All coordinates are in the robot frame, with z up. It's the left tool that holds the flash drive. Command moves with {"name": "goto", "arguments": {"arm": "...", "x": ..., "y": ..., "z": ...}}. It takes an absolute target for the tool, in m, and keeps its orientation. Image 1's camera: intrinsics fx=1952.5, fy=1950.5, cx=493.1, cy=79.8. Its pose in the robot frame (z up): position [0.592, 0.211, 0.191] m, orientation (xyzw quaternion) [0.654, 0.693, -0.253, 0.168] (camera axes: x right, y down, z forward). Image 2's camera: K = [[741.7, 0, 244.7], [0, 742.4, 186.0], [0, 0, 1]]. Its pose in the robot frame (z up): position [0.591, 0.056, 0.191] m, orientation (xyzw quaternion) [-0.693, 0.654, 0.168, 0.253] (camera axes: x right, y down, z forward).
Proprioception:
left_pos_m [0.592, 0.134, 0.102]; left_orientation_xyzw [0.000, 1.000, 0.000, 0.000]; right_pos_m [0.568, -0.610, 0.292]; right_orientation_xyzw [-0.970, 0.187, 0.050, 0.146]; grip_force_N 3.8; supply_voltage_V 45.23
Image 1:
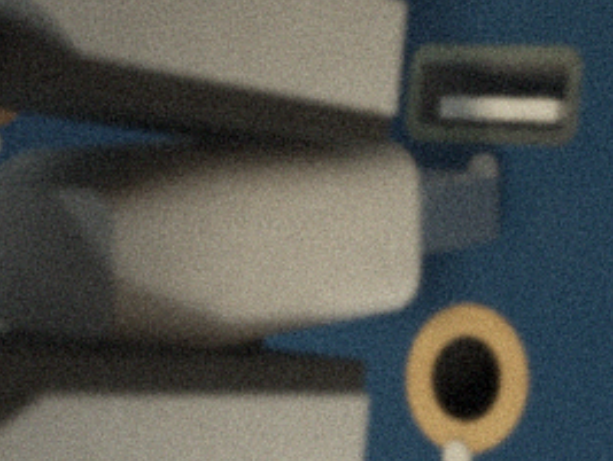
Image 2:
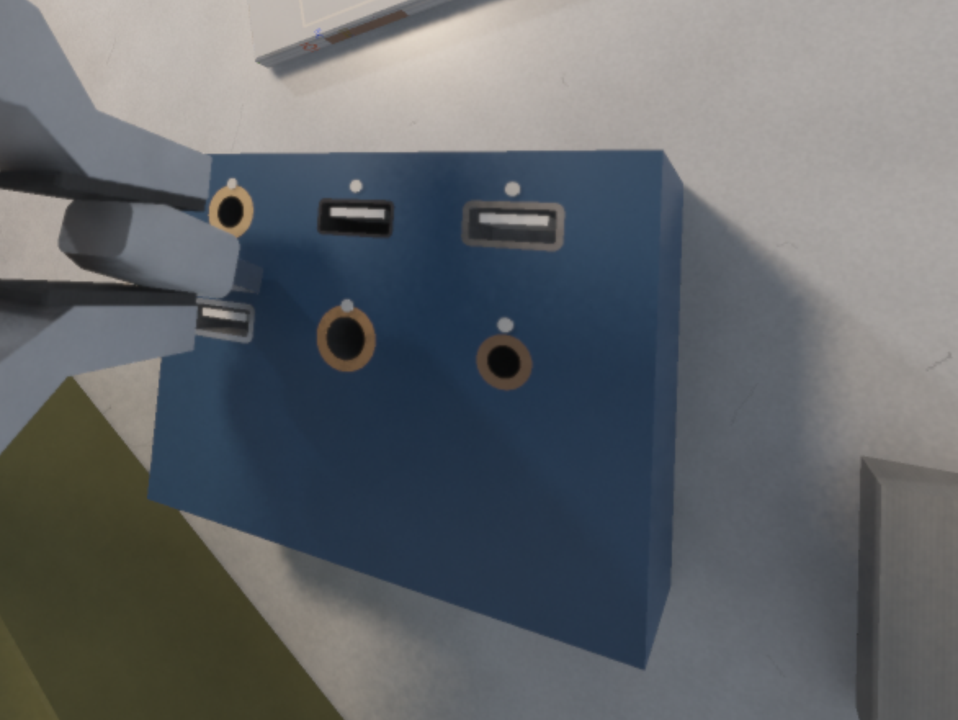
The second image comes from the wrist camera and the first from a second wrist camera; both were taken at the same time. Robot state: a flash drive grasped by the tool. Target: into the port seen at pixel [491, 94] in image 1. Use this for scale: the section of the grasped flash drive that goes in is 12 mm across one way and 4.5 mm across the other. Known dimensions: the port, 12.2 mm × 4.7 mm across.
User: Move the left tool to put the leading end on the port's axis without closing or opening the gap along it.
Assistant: {"name": "goto", "arguments": {"arm": "left", "x": 0.584, "y": 0.137, "z": 0.102}}
